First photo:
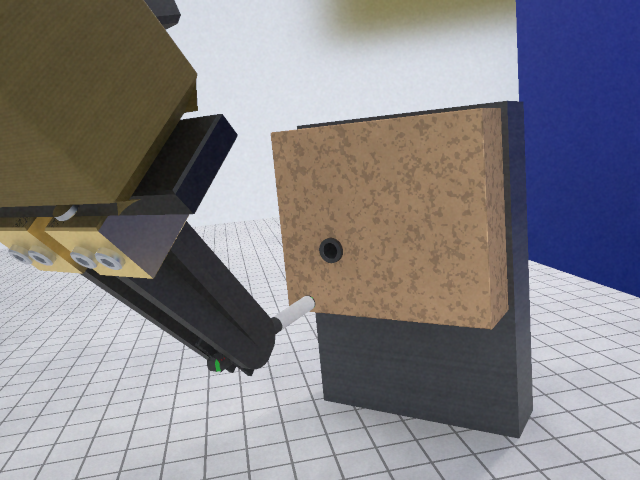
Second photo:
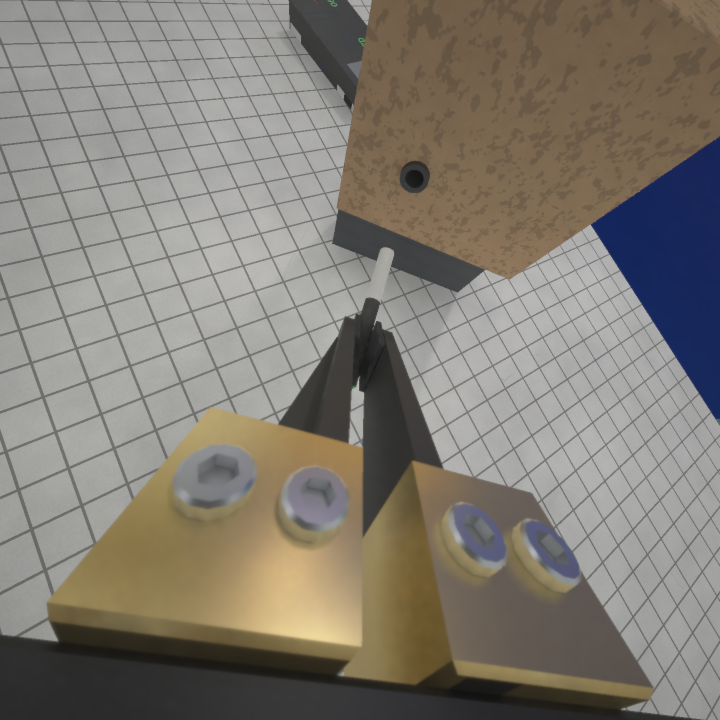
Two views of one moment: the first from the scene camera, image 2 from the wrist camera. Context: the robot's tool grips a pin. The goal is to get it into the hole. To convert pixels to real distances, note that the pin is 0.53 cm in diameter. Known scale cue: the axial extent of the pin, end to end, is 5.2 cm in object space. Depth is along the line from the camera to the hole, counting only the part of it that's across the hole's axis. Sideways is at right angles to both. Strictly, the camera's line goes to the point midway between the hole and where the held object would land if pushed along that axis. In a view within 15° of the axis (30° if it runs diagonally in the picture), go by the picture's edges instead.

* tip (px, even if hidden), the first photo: (310, 301)
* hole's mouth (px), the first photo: (329, 250)
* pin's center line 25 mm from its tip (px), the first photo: (268, 329)
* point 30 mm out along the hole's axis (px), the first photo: (283, 269)
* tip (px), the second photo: (388, 249)
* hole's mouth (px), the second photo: (414, 179)
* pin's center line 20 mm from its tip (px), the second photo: (373, 298)
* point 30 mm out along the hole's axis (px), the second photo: (393, 254)
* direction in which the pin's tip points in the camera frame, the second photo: [0.27, -0.94, 0.21]
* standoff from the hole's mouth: 16 mm
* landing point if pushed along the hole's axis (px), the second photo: (397, 214)
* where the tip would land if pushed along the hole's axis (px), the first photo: (333, 289)
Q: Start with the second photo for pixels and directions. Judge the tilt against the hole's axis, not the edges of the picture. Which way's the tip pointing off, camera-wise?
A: Toward the camera.
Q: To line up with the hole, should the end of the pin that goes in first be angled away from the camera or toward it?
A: away
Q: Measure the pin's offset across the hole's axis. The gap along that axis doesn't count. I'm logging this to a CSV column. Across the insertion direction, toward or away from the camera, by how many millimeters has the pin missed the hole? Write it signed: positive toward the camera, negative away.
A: -15
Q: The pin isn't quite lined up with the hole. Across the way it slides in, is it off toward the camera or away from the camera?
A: away
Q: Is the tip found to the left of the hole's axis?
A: yes
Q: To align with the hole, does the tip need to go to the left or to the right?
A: right
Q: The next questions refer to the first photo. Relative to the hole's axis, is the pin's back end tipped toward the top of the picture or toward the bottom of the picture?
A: down
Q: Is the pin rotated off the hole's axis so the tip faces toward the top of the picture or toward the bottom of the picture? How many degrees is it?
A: 4° up
